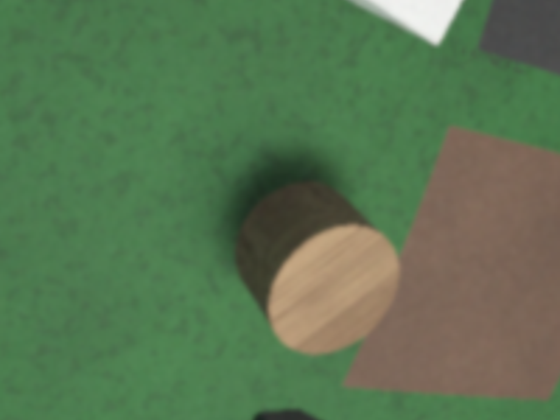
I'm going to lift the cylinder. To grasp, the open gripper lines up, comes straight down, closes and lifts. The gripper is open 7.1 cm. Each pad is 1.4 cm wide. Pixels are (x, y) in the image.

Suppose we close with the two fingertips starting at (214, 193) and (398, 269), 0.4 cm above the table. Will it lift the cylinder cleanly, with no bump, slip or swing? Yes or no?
Yes
